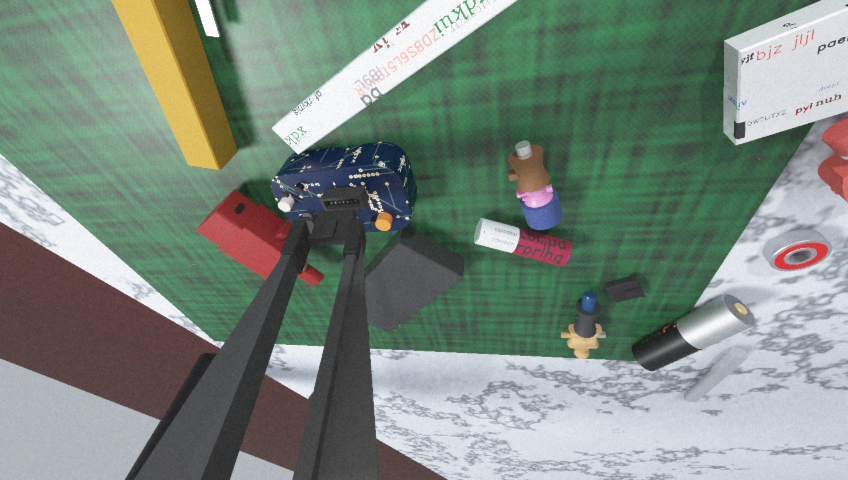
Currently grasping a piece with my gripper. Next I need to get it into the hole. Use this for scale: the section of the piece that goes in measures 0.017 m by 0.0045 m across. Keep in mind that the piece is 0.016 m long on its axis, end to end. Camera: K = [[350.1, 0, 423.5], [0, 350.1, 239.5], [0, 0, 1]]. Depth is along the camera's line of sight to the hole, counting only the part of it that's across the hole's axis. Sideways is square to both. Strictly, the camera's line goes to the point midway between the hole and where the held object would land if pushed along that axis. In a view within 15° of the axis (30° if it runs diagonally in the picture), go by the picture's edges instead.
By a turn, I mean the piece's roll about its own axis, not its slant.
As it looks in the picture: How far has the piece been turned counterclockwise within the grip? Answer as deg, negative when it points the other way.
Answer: +8
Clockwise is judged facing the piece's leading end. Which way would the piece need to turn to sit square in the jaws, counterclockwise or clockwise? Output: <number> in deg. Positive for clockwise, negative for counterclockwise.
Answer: -8
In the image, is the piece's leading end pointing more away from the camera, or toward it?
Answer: Away
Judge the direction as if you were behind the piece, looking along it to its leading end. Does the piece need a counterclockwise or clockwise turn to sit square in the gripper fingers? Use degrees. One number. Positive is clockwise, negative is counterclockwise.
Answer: +8
